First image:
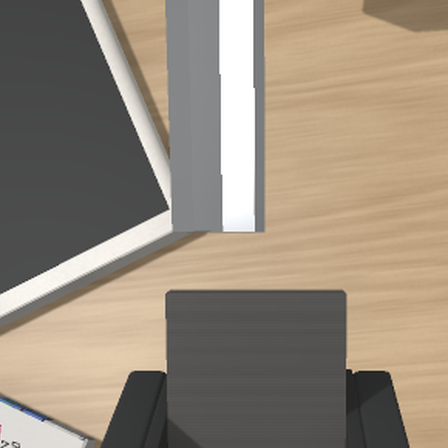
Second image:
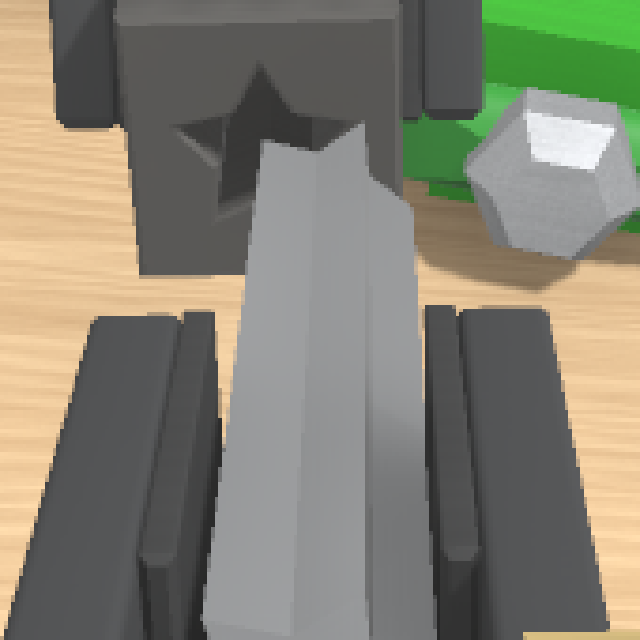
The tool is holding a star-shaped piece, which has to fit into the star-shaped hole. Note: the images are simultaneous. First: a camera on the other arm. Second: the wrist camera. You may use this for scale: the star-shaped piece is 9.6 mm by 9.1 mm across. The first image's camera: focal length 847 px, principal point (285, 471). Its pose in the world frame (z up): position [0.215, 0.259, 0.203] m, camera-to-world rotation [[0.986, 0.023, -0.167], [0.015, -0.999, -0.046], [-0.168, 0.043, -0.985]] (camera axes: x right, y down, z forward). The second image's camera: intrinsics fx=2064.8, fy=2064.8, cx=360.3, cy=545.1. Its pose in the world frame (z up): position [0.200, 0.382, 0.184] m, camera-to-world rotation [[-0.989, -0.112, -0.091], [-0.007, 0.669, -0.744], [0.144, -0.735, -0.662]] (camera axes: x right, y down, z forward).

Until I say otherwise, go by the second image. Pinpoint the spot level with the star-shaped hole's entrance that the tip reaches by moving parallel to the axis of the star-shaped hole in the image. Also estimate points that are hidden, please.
(328, 148)
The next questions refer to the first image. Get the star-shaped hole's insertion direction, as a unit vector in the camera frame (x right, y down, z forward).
[0.00, 0.99, 0.13]
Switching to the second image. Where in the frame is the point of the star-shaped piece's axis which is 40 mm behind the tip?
(313, 535)
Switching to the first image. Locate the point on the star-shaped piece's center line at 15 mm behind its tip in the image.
(217, 70)
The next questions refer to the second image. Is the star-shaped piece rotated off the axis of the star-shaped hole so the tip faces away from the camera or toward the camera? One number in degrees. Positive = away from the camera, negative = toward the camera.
+7
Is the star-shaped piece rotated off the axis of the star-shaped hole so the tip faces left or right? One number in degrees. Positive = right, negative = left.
+1
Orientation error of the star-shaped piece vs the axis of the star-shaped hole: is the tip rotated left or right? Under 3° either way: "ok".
ok
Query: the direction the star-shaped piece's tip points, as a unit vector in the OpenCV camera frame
[0.00, -0.50, 0.87]
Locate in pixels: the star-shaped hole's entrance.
(264, 152)
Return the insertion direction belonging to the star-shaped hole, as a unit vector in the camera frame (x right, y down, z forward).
[-0.01, -0.60, 0.80]
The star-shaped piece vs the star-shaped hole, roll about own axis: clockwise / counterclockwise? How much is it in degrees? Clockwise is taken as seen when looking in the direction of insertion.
Clockwise, 27°
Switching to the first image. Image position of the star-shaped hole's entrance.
(259, 296)
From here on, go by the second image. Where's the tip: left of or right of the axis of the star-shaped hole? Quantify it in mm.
Right, 3.9 mm
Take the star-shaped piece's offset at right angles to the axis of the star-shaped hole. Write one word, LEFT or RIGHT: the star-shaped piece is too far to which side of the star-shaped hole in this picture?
RIGHT
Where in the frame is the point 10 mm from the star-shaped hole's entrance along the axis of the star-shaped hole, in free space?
(258, 230)
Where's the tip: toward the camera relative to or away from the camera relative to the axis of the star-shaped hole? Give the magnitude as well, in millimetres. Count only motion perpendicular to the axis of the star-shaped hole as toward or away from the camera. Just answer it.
Toward, 0.5 mm
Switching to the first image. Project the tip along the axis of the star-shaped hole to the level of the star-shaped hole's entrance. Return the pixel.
(221, 295)
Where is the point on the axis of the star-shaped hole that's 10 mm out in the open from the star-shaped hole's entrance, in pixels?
(258, 195)
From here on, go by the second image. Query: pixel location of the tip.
(327, 197)
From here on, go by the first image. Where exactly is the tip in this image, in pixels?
(220, 231)
